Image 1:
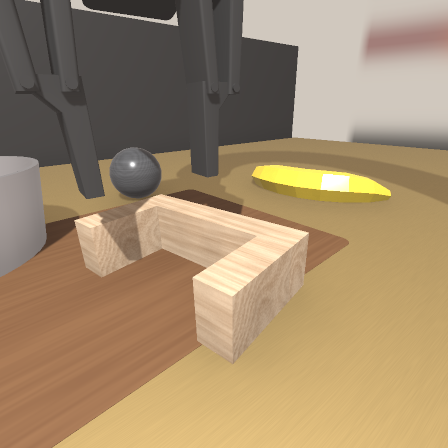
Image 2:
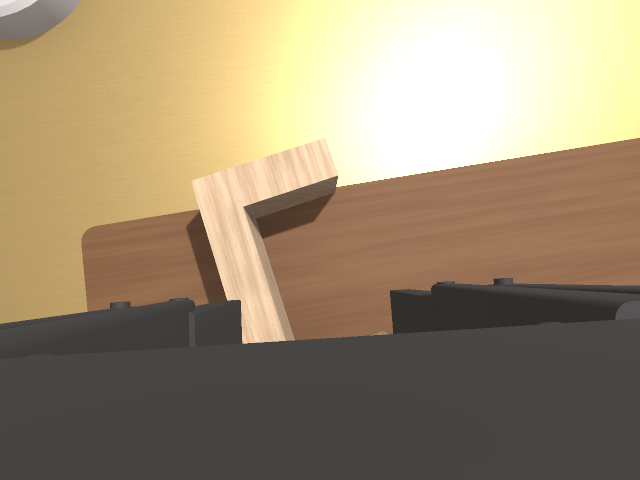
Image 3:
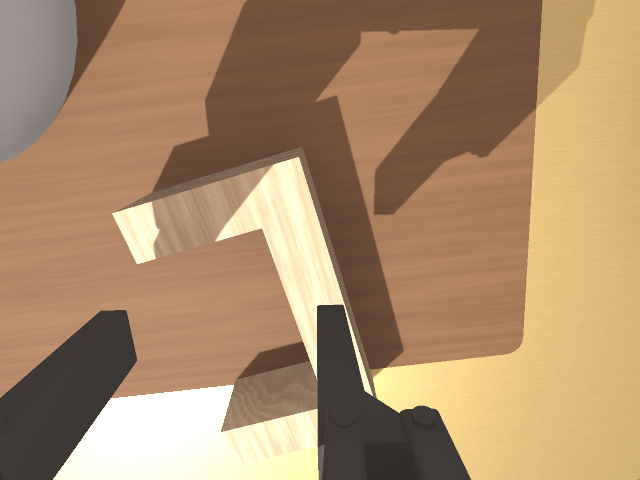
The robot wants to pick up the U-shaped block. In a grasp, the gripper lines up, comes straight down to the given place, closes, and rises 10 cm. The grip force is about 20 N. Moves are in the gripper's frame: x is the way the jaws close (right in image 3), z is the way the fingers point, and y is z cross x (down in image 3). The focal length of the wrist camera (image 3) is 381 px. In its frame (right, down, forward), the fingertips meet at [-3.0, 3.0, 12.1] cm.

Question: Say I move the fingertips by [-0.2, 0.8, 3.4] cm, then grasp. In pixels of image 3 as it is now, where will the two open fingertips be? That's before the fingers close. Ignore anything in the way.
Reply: [168, 305] and [312, 302]

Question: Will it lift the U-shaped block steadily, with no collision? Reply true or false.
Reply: false
